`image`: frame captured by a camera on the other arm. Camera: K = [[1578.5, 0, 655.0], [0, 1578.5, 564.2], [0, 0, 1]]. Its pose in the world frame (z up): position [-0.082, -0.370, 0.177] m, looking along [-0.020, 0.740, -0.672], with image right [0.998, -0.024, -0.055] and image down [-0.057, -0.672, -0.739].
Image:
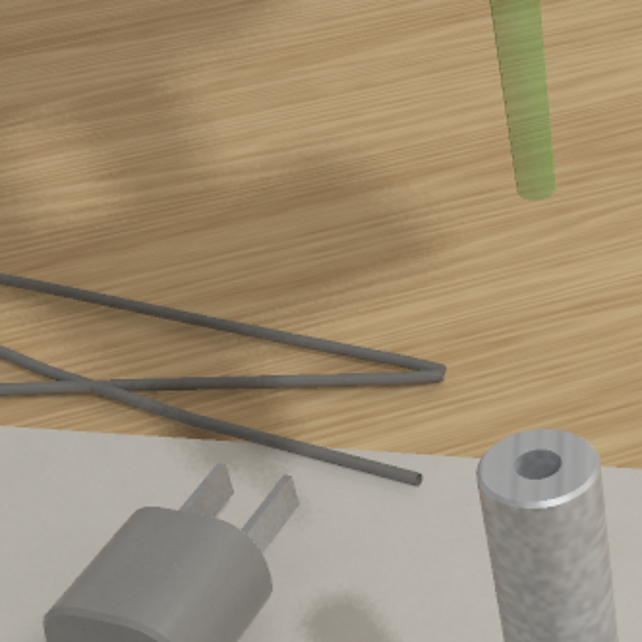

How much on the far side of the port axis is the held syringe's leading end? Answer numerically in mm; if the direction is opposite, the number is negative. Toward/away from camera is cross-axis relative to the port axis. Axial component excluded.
3.8
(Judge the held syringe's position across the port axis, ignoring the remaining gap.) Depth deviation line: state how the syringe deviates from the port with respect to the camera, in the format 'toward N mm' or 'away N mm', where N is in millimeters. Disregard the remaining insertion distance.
away 3.8 mm
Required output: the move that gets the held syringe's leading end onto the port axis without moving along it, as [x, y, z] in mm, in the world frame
[-2.3, -4.0, 0.0]
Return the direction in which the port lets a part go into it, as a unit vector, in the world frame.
[0.00, 0.00, -1.00]
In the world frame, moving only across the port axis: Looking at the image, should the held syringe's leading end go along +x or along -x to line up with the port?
-x
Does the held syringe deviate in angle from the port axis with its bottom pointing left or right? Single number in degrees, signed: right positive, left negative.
0
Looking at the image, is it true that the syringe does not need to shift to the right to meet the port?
Yes
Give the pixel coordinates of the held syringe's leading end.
(536, 190)
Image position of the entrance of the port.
(537, 464)
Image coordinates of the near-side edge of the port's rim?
(539, 479)
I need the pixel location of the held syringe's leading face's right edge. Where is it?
(555, 188)
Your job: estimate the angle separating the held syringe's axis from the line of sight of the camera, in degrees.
61°
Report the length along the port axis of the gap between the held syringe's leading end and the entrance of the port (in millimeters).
24.4 mm
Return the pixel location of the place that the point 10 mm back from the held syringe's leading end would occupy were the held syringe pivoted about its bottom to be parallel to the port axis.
(522, 70)
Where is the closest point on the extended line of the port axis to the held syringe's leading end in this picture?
(504, 218)
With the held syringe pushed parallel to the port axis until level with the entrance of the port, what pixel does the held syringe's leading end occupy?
(565, 434)
